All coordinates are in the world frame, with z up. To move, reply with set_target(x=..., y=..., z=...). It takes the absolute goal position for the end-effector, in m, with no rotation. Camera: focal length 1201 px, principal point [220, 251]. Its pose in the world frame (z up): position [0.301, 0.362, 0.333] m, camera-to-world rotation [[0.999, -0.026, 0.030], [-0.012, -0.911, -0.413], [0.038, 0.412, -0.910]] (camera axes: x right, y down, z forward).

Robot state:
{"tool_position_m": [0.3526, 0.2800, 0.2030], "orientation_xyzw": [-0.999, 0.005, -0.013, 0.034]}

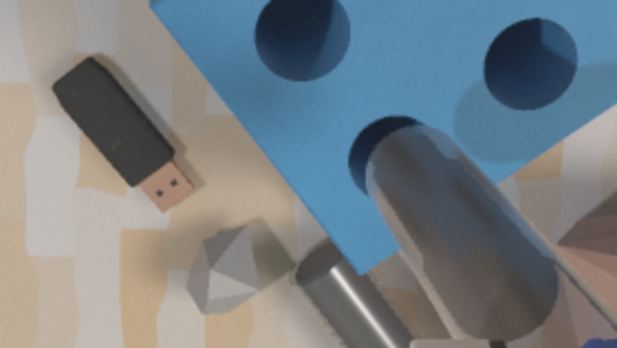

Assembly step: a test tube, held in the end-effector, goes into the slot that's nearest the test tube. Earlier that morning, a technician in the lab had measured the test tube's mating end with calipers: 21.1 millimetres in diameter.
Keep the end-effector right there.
set_target(x=0.3526, y=0.2800, z=0.2030)
